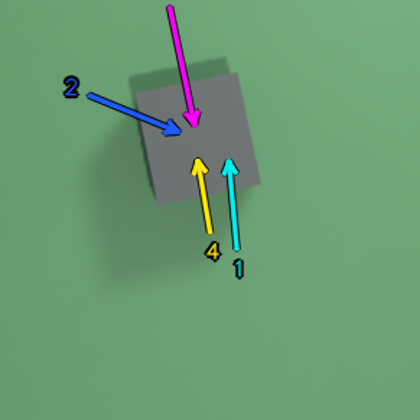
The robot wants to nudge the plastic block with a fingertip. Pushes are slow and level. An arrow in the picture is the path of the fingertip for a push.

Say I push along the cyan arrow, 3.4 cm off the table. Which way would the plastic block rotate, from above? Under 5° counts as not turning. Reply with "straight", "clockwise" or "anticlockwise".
anticlockwise
